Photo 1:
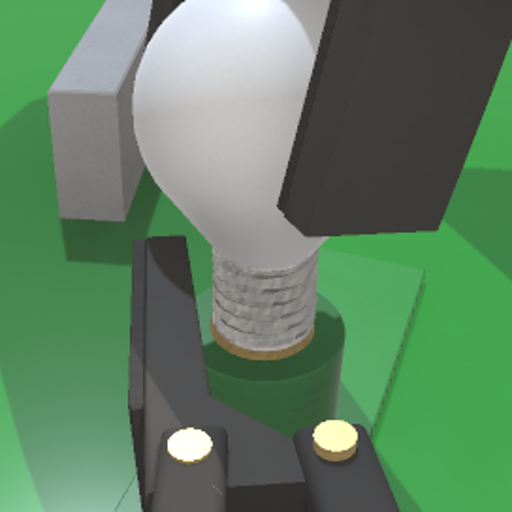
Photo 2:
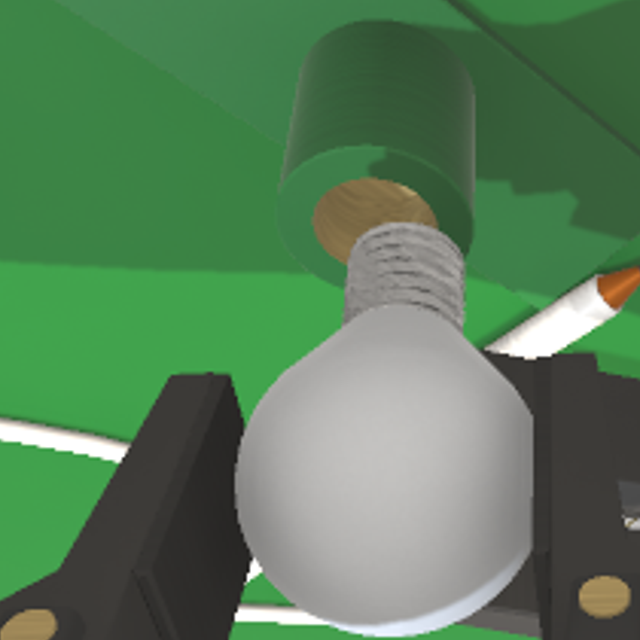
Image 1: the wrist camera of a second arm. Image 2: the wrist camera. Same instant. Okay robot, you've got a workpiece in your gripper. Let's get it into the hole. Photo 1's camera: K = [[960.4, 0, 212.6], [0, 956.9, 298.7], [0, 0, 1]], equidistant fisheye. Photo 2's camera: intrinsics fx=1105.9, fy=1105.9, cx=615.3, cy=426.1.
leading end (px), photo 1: (264, 319)
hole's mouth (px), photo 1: (262, 325)
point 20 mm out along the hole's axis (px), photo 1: (266, 228)
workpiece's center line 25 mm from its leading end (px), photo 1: (266, 190)
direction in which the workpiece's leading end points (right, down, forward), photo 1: [0.02, 0.78, 0.63]
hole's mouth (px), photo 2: (375, 227)
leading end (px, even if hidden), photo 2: (407, 262)
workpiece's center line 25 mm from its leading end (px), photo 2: (399, 395)
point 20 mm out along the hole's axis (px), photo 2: (366, 325)
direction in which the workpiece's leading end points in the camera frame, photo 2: [-0.08, -0.79, 0.61]
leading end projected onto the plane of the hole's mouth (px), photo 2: (409, 237)
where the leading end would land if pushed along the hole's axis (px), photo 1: (263, 344)

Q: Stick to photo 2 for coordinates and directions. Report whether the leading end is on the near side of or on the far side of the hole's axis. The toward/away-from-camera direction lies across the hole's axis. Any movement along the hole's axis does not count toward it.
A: far side

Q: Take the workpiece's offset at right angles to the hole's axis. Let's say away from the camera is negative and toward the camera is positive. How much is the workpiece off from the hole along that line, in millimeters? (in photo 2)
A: -1.2 mm

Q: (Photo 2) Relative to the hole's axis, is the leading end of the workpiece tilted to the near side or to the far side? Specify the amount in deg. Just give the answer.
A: 1° to the near side

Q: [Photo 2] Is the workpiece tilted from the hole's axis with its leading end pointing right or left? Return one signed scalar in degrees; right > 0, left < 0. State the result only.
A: 0
